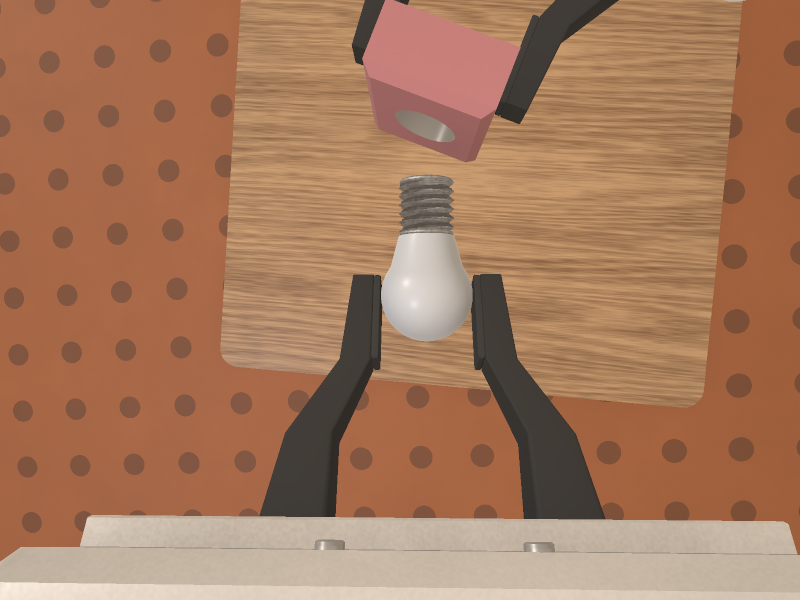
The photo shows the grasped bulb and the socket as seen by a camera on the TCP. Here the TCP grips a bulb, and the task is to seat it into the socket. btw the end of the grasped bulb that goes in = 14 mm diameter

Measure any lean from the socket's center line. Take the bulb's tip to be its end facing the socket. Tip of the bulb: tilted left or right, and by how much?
Left by 22°
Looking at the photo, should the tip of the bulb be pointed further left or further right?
It should be pointed further right.
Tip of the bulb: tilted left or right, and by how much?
Left by 22°
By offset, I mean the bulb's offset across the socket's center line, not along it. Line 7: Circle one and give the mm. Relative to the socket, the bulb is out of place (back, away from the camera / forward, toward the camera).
Back, away from the camera, 3.8 mm
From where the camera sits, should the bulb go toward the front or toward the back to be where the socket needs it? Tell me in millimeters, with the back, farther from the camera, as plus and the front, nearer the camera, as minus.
-3.8 mm
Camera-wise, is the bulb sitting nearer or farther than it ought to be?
farther
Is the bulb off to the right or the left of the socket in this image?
The right
